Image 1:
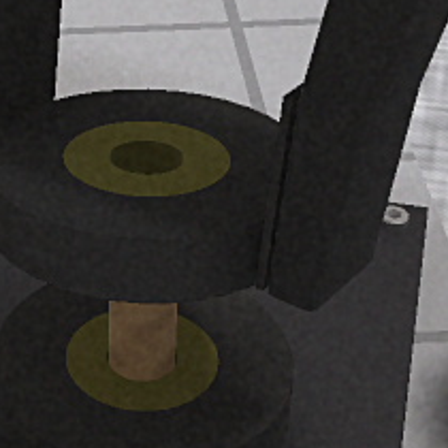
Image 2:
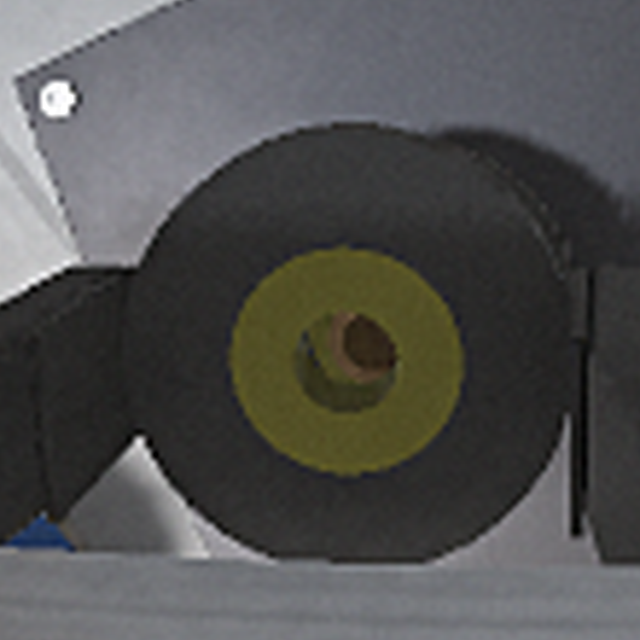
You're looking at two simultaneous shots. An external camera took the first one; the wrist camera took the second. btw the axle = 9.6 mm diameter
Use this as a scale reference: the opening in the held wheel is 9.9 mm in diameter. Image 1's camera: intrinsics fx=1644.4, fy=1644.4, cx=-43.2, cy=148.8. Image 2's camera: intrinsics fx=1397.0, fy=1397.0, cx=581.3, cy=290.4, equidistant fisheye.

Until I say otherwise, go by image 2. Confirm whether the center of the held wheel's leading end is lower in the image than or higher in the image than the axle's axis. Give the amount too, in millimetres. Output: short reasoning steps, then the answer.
Leading end at (354, 336), axle at (370, 341)
Gap along the axis ≈ 5.7 mm
Pushed straight on, it lands at (363, 329)
Its miss has a component of 12.2 px up in the image
Scale that way ≈ 9.46 px/mm
Offset = 12.2 / 9.46 = 1.3 mm
Final answer: higher, 1.3 mm
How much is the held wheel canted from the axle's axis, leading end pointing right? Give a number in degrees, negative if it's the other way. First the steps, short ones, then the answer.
Leading end at (354, 336)
10 mm back along its center line: (345, 364)
If it were straight, that would be at (337, 350)
The difference has a component of 7.8 px right
At about 10.45 px/mm, that's 7.8 / 10.45 = 0.7 mm
Its rear end leans asin(0.7 / 10) = 4° that way, so its leading end points left
Final answer: -4
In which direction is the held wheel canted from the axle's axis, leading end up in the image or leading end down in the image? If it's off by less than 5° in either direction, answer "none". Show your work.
Leading end at (354, 336)
10 mm back along its center line: (345, 364)
If it were straight, that would be at (337, 350)
The difference has a component of 13.3 px down in the image
At about 10.55 px/mm, that's 13.3 / 10.55 = 1.3 mm
Its rear end leans asin(1.3 / 10) = 7° that way, so its leading end points up in the image
Final answer: up
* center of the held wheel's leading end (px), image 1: (144, 221)
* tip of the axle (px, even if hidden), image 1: (144, 247)
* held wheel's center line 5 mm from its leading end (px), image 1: (145, 188)
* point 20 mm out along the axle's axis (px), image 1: (147, 128)
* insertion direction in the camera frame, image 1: [0.05, 0.82, 0.57]
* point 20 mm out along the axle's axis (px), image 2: (336, 371)
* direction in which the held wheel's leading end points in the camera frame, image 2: [-0.07, -0.22, 0.97]
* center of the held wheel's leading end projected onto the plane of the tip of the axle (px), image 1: (143, 254)
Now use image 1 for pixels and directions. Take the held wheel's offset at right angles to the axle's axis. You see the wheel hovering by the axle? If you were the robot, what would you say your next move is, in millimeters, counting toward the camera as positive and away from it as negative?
-1.5 mm
